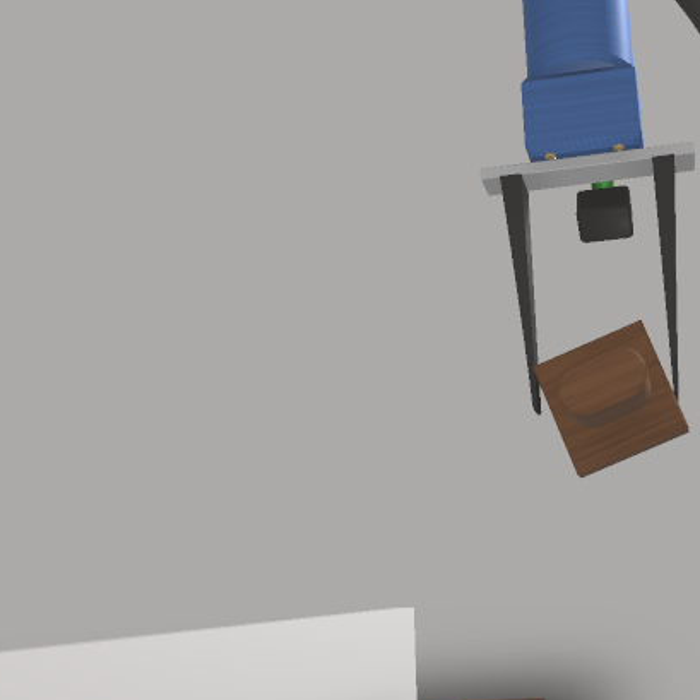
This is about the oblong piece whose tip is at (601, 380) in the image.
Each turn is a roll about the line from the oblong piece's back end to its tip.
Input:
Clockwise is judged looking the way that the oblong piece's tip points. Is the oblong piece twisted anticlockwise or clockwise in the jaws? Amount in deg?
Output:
clockwise, 18 degrees
